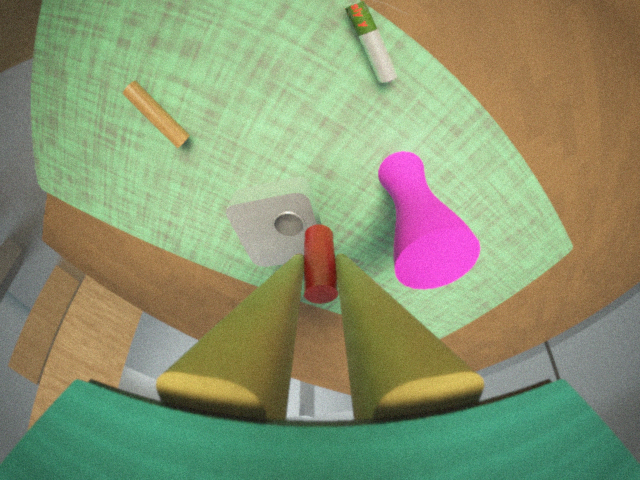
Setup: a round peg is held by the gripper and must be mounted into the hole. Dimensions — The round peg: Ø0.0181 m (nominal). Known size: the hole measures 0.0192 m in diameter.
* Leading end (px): x=318, y=235
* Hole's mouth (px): x=288, y=225
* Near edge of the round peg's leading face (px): x=319, y=224
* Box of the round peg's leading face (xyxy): [304, 224, 332, 244]
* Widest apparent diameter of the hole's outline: 29 px
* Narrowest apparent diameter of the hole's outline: 22 px
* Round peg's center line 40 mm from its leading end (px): x=320, y=287
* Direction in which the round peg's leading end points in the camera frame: [-0.03, -0.71, 0.70]
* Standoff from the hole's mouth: 8.1 mm
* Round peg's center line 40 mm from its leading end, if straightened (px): x=318, y=287
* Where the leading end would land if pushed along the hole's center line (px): x=318, y=226
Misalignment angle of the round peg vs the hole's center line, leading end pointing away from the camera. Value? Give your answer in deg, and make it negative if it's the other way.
0
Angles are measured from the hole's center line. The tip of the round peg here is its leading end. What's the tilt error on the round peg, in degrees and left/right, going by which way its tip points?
2° left
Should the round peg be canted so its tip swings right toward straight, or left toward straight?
Right
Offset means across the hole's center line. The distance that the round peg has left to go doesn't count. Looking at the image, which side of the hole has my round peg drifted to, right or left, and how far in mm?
Right, 19.6 mm
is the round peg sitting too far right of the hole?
yes
